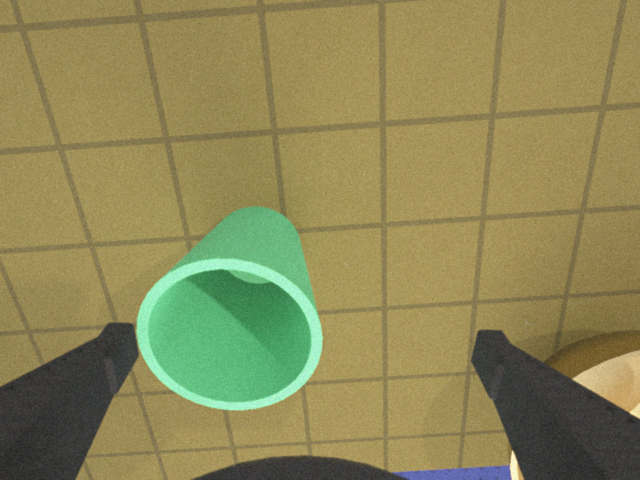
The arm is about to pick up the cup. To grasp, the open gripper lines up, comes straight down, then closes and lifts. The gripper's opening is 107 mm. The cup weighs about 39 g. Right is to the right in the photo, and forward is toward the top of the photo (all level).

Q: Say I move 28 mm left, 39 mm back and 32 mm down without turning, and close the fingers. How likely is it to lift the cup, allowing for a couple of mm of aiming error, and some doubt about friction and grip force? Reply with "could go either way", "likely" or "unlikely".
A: unlikely

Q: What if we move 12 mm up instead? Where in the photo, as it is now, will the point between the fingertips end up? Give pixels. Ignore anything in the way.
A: (306, 367)

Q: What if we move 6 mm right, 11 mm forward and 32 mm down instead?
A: (324, 265)
